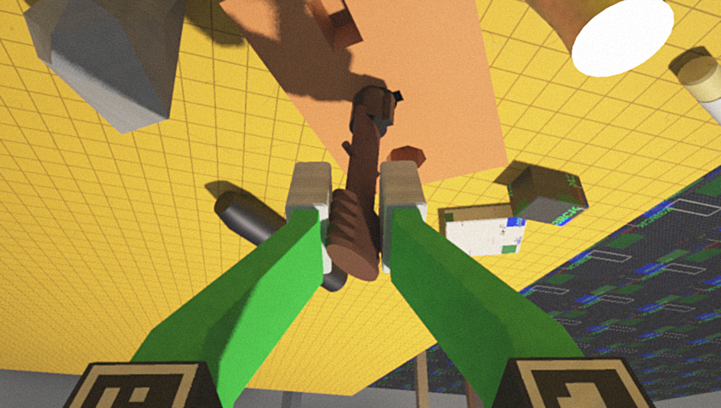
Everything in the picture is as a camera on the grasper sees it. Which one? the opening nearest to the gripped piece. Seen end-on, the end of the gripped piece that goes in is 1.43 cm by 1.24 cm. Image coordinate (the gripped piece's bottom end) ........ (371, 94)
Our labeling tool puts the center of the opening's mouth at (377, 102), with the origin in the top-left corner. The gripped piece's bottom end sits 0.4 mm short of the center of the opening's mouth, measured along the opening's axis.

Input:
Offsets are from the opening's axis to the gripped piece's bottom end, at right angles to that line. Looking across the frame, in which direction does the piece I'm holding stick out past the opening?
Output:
To the left.
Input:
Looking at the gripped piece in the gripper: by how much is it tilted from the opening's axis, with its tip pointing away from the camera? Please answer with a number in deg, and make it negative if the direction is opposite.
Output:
-1
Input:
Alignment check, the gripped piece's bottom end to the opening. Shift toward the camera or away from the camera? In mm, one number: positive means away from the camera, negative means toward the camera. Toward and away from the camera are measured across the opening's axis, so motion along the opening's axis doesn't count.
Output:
3.9
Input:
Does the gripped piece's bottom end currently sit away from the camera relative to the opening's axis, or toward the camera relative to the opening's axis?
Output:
Toward
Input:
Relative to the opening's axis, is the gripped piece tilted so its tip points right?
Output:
Yes
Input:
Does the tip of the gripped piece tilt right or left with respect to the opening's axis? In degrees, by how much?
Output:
Right, 4 deg
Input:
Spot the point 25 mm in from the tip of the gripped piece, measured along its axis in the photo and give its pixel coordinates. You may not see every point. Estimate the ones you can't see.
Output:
(365, 151)
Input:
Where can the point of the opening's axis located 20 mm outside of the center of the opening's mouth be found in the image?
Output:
(377, 145)
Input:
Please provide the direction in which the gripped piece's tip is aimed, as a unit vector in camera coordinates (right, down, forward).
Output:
[0.10, -0.84, 0.53]
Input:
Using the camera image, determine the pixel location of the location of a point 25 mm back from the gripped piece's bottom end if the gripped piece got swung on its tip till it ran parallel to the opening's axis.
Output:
(370, 150)
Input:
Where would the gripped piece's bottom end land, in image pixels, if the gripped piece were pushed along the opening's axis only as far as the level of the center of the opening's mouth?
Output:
(371, 93)
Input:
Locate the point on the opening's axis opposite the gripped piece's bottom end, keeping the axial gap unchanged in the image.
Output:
(377, 103)
